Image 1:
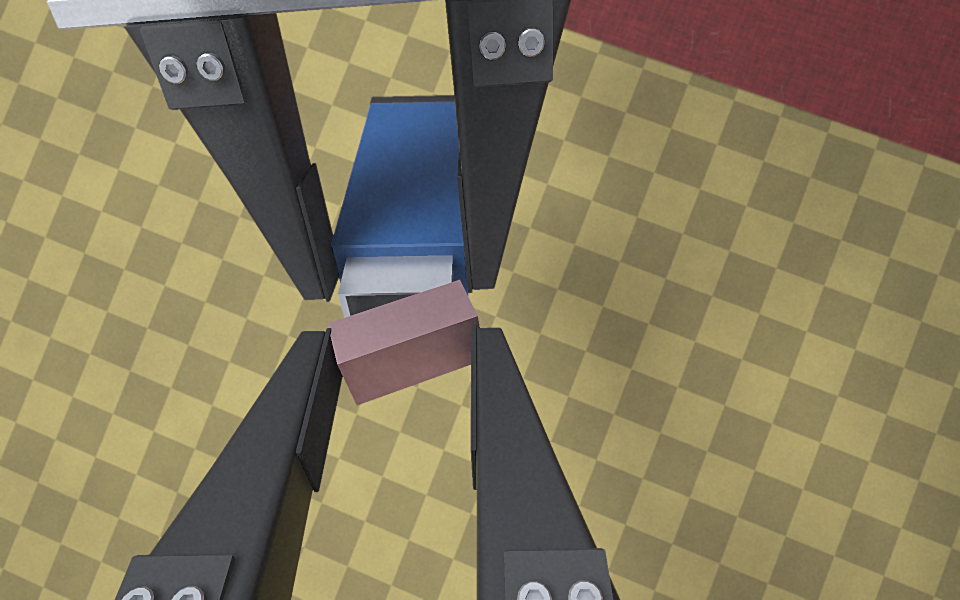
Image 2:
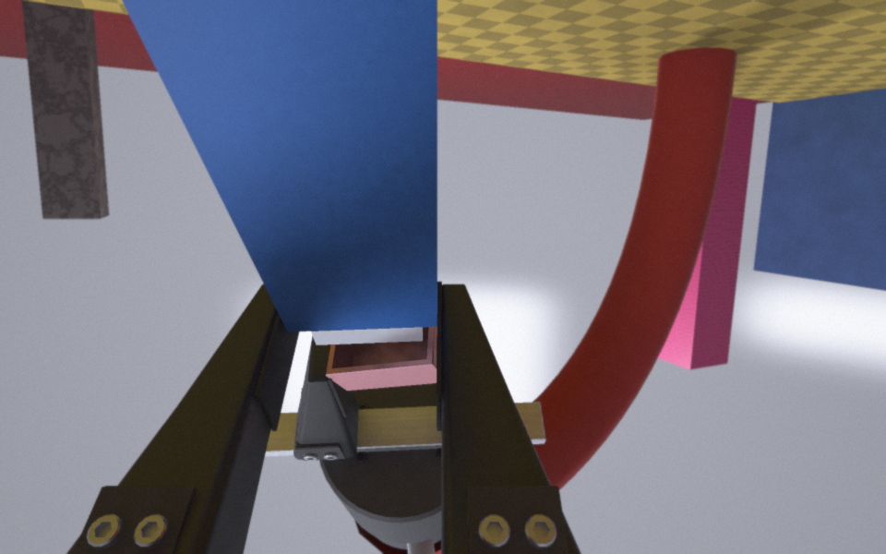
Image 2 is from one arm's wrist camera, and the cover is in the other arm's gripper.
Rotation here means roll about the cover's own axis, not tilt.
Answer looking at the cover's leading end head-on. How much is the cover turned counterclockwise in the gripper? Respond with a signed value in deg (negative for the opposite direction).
-5
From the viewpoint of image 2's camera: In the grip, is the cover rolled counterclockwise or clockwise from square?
clockwise
